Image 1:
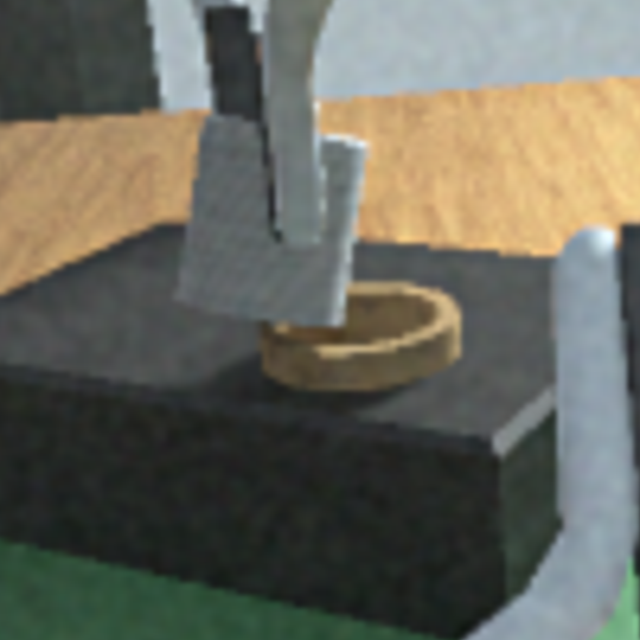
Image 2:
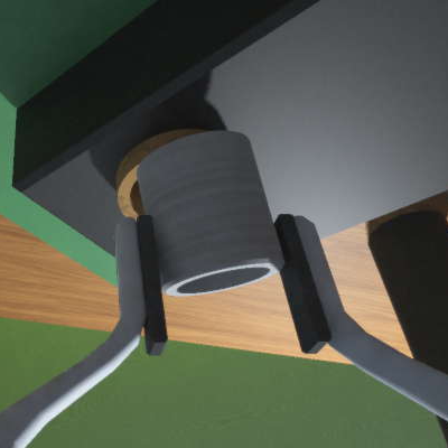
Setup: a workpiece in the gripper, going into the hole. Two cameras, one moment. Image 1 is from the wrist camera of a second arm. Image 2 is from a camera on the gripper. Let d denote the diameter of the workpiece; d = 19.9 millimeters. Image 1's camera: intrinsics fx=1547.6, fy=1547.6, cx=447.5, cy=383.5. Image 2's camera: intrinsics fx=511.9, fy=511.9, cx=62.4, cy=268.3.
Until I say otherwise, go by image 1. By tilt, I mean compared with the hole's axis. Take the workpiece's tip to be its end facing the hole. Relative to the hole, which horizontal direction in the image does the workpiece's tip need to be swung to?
Right

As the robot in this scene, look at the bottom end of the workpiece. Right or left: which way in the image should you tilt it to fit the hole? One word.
right
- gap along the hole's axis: 3.4 mm
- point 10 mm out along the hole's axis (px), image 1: (351, 239)
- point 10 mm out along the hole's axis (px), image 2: (187, 233)
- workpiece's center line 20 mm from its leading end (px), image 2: (219, 269)
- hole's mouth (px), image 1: (358, 317)

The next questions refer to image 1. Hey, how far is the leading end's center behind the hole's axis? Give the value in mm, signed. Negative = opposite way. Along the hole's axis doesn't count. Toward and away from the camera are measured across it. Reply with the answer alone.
-3.7
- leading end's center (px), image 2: (192, 161)
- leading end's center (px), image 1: (259, 310)
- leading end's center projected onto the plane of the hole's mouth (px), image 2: (189, 147)

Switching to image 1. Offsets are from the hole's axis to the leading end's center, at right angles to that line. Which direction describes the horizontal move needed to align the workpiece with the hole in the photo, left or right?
Right
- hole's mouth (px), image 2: (180, 193)

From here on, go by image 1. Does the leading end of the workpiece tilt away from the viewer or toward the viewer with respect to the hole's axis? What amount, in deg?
toward, 13°
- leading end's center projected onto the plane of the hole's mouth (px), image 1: (262, 337)

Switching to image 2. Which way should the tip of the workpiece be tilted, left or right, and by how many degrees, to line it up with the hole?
Right, 3 degrees
